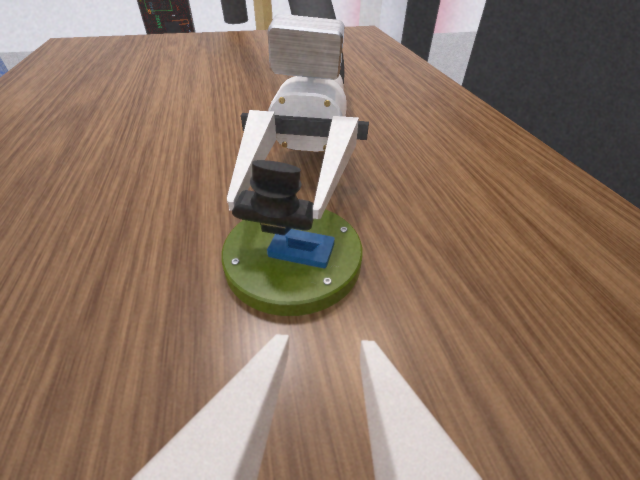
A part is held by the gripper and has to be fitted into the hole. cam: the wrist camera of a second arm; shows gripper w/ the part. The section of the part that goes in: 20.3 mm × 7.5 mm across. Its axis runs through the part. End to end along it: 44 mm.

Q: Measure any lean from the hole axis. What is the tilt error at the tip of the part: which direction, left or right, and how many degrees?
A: Left, 5°
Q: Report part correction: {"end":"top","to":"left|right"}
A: {"end":"top","to":"left"}
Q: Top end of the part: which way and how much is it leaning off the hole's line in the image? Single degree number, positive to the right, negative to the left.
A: 5°
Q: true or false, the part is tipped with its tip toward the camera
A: false
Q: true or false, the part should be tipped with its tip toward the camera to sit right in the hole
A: true
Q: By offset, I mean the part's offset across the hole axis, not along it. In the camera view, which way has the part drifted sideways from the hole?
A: To the left
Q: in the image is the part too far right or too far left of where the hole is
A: too far left
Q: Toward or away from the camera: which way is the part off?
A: Away from the camera
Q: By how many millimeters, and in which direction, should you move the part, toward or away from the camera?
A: 5.5 mm toward the camera
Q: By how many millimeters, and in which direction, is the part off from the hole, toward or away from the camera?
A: 5.5 mm away from the camera
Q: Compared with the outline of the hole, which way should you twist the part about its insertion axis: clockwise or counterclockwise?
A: Twist it clockwise.
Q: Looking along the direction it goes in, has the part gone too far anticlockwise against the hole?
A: Yes
